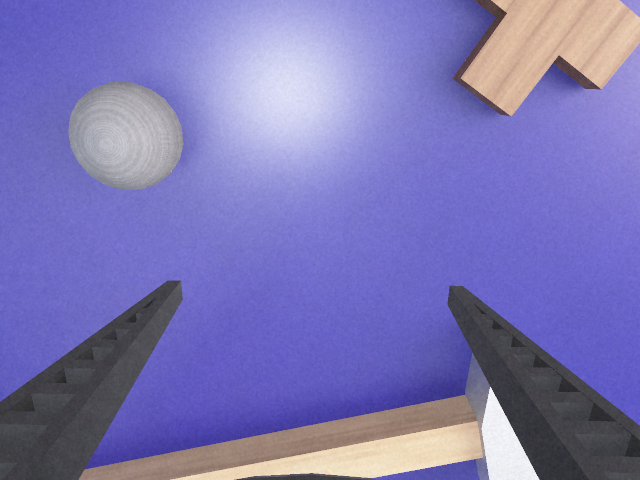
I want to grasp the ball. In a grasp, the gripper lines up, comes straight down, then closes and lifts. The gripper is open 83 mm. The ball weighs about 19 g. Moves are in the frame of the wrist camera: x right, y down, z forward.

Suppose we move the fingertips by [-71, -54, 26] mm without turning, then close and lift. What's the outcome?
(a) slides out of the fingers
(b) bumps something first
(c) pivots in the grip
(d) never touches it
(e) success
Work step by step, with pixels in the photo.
Open fingertips: [10, 136] and [236, 141]
Their height above the table: 23 mm
Way in: clear.
The fingers overlap it by 16 mm from their tips.
Width at the pads: 37 mm
Once gripped, the pads press on it about 10° from head-on.
Weight: about 19 g
Center of mass: [128, 137], 0 mm horizontally from the middle of where it's gripped
The pads can hold that.
Answer: e

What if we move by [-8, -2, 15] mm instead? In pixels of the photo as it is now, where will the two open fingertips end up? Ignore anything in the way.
[172, 278] and [412, 282]

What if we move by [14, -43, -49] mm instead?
[176, 102] and [586, 111]

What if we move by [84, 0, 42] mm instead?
[421, 278] and [626, 282]

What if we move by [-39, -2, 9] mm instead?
[72, 281] and [322, 286]
